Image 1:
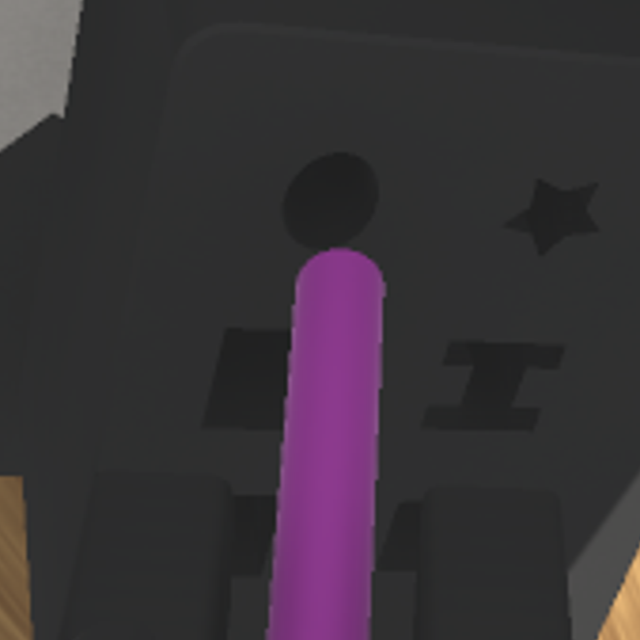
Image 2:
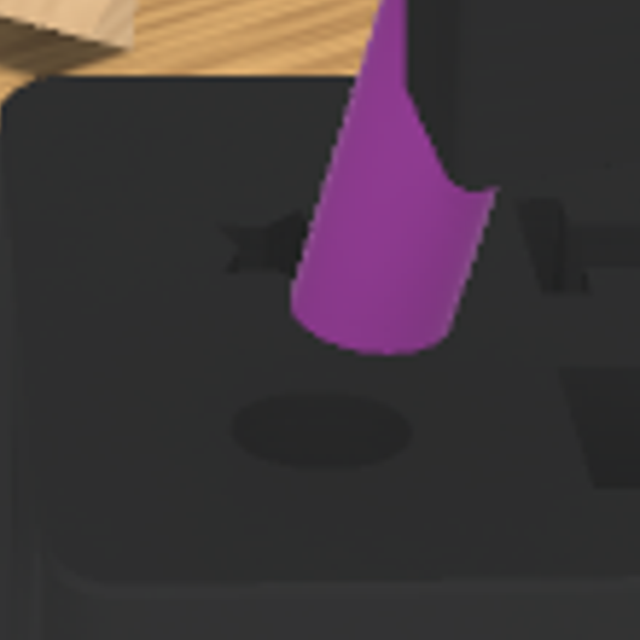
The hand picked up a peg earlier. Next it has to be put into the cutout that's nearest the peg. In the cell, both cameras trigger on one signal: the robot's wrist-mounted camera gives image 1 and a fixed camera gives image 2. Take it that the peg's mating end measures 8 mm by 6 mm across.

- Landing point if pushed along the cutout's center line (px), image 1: (323, 224)
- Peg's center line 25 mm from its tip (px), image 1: (319, 613)

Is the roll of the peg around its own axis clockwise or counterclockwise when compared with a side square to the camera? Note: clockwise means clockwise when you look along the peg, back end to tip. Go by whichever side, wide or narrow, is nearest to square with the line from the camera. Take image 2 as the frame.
Counterclockwise
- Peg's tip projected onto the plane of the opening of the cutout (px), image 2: (362, 430)

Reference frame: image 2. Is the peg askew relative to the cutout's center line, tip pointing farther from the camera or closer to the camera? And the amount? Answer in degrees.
Farther, 9°

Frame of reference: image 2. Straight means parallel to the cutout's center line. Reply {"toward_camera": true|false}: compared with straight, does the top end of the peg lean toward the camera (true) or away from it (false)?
{"toward_camera": true}
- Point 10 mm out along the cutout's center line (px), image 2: (332, 248)
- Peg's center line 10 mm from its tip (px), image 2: (422, 148)
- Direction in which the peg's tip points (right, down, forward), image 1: [0.01, -0.73, 0.68]

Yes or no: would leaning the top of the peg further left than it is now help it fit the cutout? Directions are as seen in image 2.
yes

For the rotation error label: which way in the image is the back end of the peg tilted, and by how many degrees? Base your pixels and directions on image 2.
Right, 11°
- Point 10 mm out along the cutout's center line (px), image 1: (355, 300)
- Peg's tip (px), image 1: (339, 288)

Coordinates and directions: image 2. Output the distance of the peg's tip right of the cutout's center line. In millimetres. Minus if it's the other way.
2

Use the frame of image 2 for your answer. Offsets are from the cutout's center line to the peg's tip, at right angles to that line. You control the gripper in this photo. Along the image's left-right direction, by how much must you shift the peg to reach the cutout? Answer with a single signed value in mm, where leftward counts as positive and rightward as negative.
+2 mm
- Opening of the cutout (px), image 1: (330, 202)
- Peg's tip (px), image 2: (371, 309)

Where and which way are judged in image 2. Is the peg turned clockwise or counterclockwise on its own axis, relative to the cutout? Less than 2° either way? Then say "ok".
Counterclockwise

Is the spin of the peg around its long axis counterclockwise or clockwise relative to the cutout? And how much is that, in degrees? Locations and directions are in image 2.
Counterclockwise, 9°
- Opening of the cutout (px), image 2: (321, 429)

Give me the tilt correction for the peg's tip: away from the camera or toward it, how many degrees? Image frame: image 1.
Away from the camera, 4°
